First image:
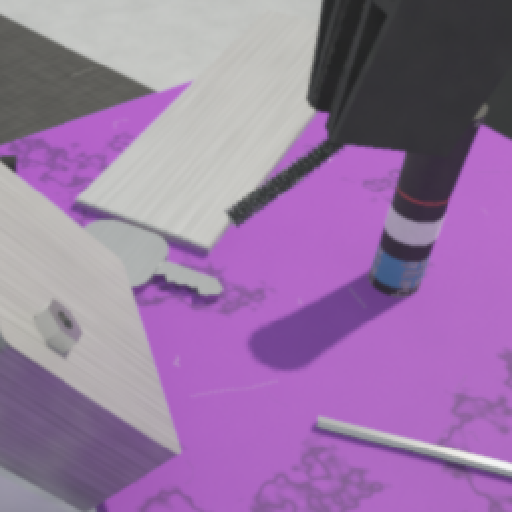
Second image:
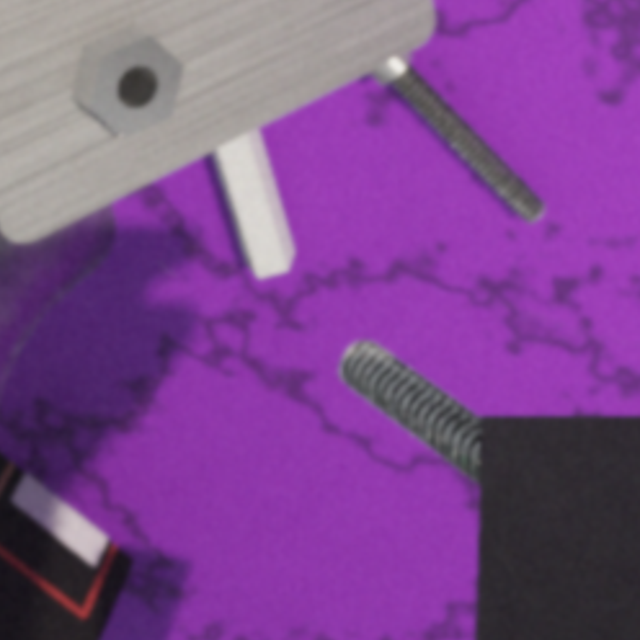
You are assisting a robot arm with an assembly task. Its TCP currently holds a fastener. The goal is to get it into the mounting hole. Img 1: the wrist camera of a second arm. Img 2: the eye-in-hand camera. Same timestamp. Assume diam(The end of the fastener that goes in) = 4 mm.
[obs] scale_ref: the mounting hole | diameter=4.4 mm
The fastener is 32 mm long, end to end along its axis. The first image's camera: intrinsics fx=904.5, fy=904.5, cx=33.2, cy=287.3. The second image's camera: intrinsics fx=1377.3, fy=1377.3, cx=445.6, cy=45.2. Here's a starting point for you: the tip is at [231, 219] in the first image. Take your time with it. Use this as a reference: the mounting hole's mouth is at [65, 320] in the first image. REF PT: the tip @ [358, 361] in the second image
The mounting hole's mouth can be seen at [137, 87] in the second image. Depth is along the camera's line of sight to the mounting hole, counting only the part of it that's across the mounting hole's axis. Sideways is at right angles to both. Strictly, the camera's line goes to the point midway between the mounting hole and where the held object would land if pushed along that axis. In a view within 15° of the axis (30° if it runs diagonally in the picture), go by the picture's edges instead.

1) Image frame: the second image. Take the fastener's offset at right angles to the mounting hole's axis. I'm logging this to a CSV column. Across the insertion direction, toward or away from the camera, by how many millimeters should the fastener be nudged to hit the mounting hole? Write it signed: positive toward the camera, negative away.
5.9
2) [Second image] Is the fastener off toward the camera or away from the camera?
away from the camera
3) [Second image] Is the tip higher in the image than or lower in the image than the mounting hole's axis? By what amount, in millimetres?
Lower, 9.2 mm
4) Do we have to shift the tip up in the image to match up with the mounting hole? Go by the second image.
Yes
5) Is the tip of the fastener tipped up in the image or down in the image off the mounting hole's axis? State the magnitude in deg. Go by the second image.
0 degrees
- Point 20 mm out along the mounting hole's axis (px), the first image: [144, 260]
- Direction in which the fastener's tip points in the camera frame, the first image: [-0.73, 0.57, 0.39]
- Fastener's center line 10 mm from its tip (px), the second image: [438, 420]
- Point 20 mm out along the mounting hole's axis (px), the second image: [246, 152]
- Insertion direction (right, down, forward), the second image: [-0.63, -0.26, 0.73]
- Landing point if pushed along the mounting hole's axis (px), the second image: [125, 192]
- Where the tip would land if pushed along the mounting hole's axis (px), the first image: [58, 346]
